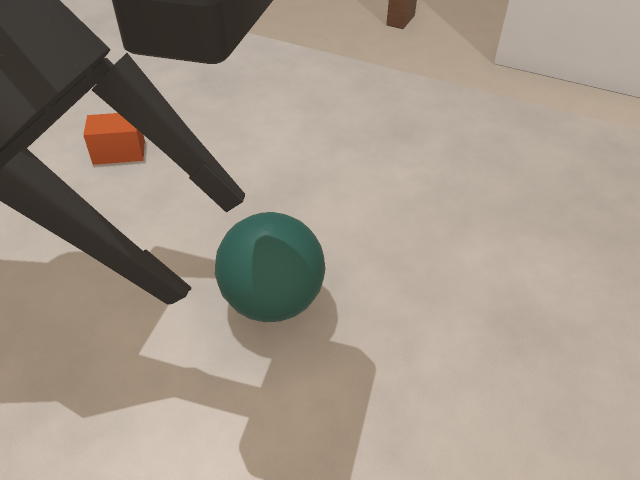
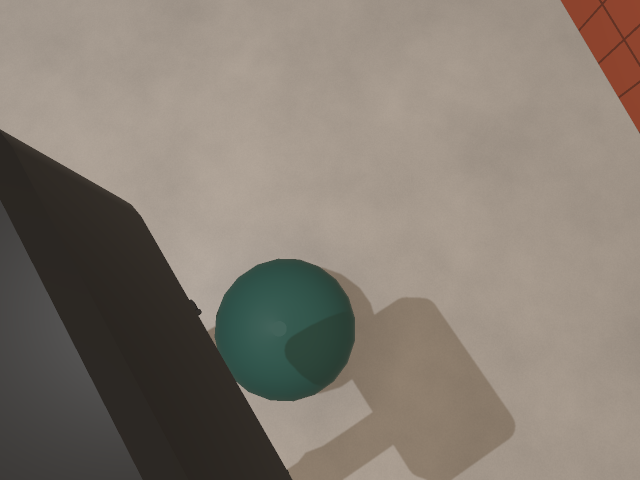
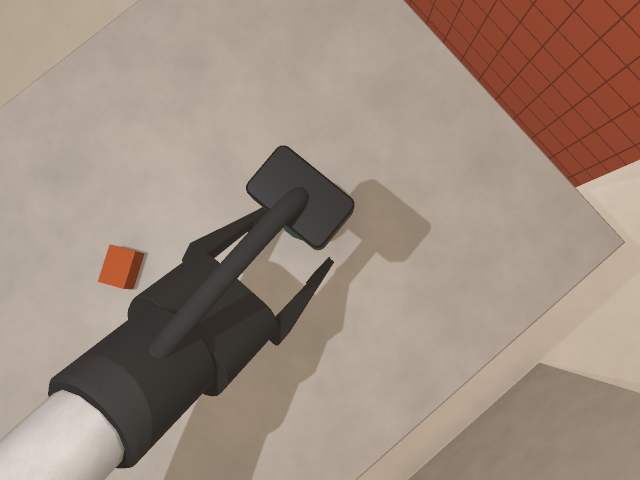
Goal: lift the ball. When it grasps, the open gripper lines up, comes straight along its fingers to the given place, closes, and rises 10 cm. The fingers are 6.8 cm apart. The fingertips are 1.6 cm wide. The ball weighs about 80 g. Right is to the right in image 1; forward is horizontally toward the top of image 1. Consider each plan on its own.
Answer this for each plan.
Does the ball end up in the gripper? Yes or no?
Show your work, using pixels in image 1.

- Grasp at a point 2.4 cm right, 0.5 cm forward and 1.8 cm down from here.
Open fingertips: [235, 306] and [277, 223]
Their height above the table: 3.3 cm
Way in: clear.
The fingers overlap it by 2.5 cm from their tips.
Width at the pads: 6.1 cm
Once gripped, the pads press on it about 15° from head-on.
Weight: about 80 g
Center of mass: [270, 267]
The pads can hold that.
Answer: Yes

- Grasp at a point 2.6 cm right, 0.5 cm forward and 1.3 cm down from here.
Open fingertips: [236, 301] and [278, 219]
Their height above the table: 3.7 cm
Way in: clear.
The fingers overlap it by 2.3 cm from their tips.
Width at the pads: 6.0 cm
Once gripped, the pads press on it about 15° from head-on.
Weight: about 80 g
Center of mass: [270, 267]
The pads can hold that.
Answer: Yes
